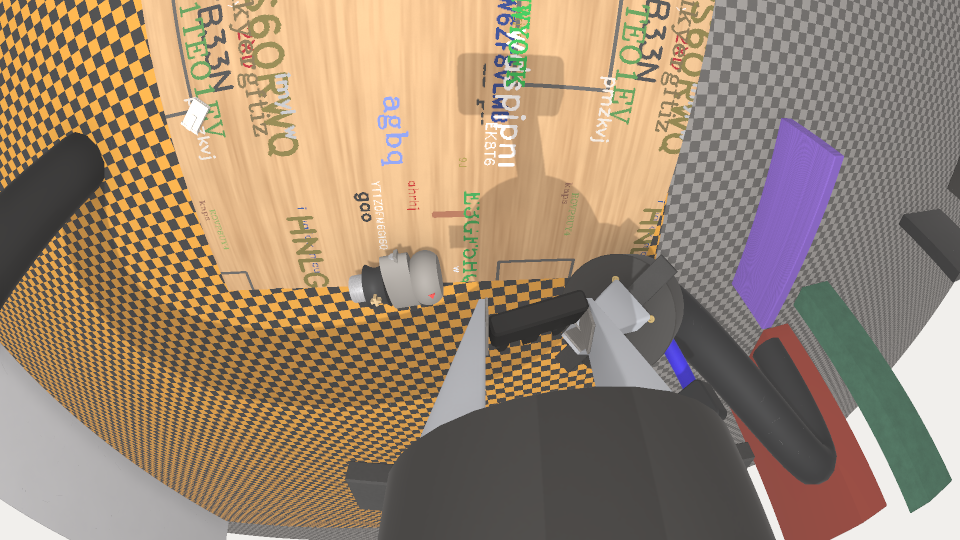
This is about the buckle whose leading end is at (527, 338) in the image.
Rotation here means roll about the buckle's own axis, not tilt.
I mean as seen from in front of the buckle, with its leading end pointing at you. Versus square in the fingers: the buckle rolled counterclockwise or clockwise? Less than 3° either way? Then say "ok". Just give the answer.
Clockwise

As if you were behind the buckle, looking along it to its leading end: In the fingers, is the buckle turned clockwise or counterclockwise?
Counterclockwise
